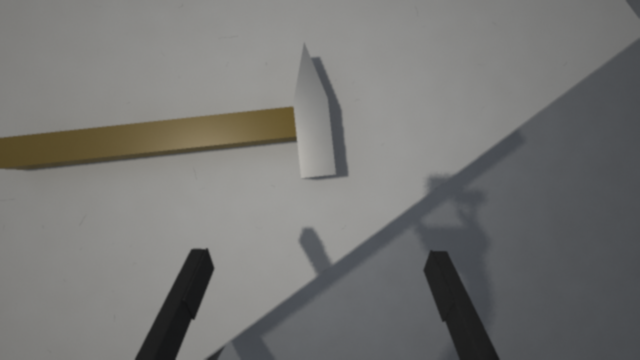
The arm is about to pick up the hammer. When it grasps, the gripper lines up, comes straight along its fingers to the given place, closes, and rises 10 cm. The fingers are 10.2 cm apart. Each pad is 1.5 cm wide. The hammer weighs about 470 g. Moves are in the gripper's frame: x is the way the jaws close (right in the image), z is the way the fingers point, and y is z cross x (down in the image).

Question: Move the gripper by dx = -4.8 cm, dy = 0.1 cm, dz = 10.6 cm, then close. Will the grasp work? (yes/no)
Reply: no

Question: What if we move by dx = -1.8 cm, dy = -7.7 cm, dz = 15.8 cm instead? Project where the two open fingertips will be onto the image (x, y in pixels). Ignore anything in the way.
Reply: [233, 33] and [362, 35]

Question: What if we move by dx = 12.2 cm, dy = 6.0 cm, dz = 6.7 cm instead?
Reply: [407, 242] and [533, 243]

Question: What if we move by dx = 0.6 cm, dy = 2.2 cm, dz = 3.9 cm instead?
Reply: [249, 231] and [408, 233]

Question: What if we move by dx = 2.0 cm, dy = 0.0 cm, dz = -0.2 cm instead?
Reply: [252, 262] and [470, 264]
